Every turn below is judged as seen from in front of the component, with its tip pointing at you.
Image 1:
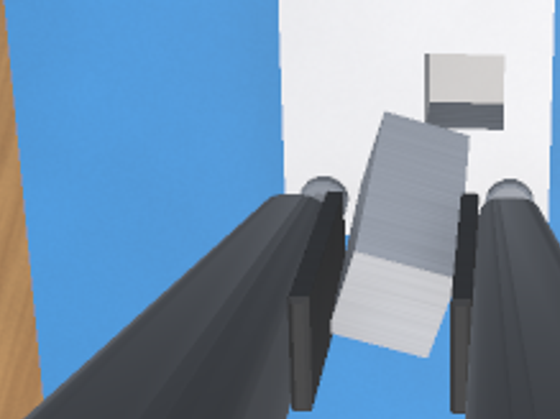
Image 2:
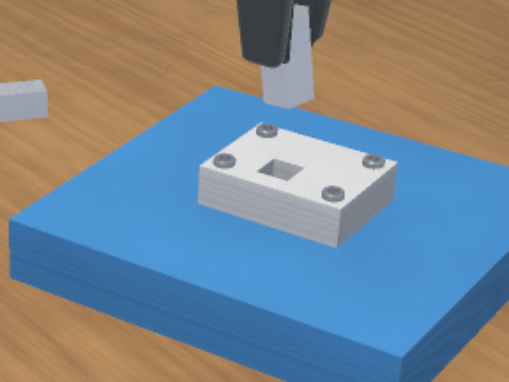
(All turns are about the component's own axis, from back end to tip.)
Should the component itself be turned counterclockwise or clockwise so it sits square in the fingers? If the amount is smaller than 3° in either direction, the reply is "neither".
clockwise
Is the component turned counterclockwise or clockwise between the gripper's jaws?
counterclockwise
